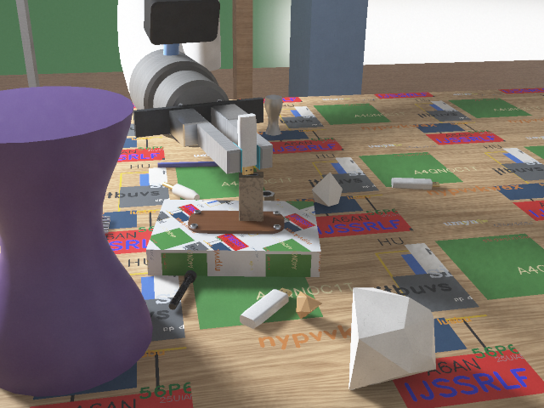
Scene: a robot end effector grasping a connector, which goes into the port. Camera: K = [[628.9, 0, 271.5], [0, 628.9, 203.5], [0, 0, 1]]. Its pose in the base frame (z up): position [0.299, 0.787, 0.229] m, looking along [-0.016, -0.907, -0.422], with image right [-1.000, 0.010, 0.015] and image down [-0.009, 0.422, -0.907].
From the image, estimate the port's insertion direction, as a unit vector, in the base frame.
[0.00, 0.00, -1.00]

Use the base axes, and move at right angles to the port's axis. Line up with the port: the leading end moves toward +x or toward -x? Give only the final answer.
-x

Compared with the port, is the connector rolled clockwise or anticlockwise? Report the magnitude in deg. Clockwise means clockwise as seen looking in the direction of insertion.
Unclear from this view: probably between 11.0 degrees anticlockwise and 51.0 degrees anticlockwise. I'd look again from closer, or from another side.

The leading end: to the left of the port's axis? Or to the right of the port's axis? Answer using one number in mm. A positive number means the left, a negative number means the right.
+2.2

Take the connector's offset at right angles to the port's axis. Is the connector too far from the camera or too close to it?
Too close to the camera, by 5.3 mm.

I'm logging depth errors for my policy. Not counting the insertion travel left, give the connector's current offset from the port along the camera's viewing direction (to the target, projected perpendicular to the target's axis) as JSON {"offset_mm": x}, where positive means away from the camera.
{"offset_mm": -5.3}

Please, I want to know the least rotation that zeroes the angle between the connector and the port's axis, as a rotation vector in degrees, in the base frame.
[-1, -1, 0]

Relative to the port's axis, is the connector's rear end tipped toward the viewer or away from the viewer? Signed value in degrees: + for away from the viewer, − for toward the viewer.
+0.8

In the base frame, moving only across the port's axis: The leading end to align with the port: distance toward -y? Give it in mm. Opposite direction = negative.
+5.3

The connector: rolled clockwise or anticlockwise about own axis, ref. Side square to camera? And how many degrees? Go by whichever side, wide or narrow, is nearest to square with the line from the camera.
Hard to tell from this view: probably between 9.0 degrees clockwise and 31.0 degrees anticlockwise. I'd look again from closer, or from another side.
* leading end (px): [248, 174]
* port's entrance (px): [251, 174]
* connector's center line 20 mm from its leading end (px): [247, 147]
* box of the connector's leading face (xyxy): [242, 172, 253, 175]
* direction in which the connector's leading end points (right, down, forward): [0.00, 0.91, 0.41]
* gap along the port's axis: 2.5 mm
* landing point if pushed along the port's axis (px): [248, 177]
